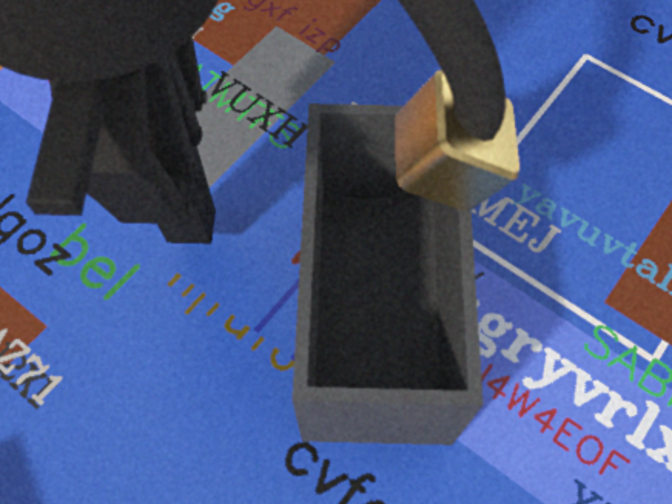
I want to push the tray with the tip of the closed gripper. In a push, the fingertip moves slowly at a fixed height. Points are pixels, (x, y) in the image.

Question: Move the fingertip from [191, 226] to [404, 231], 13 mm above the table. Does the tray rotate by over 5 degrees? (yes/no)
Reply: yes
